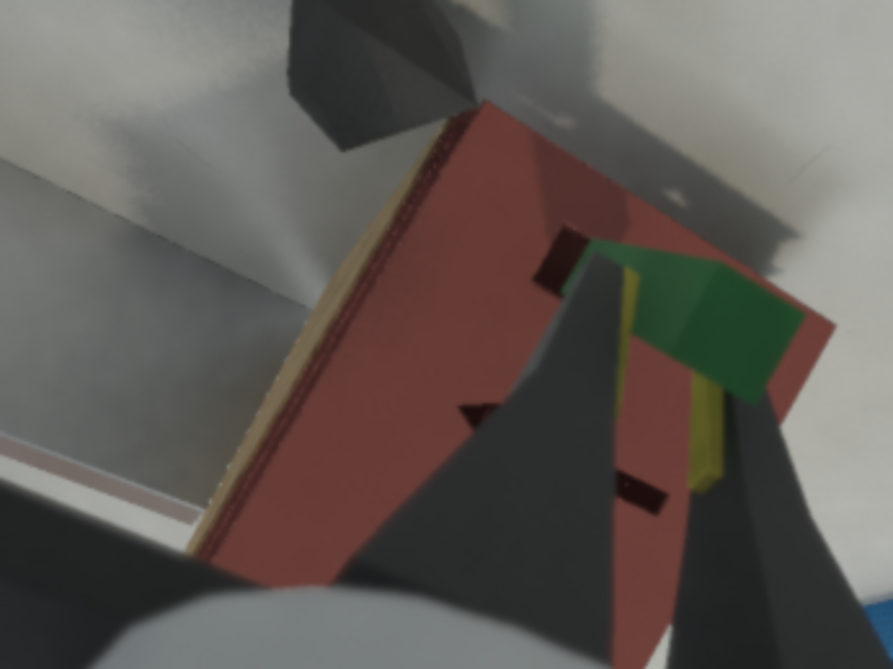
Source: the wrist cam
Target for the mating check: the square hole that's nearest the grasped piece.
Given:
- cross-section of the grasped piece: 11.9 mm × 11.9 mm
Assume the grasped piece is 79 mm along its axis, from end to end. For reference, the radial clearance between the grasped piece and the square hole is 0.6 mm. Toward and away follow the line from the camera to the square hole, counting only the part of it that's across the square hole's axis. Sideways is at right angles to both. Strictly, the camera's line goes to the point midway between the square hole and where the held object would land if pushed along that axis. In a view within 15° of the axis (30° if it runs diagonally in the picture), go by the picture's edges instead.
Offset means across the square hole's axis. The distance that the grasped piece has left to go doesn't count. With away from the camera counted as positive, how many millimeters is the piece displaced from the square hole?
3.9 mm
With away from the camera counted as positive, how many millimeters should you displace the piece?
-3.9 mm
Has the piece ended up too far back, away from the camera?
Yes
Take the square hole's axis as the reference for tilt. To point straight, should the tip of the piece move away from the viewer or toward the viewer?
toward
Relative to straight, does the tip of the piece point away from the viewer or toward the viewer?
away
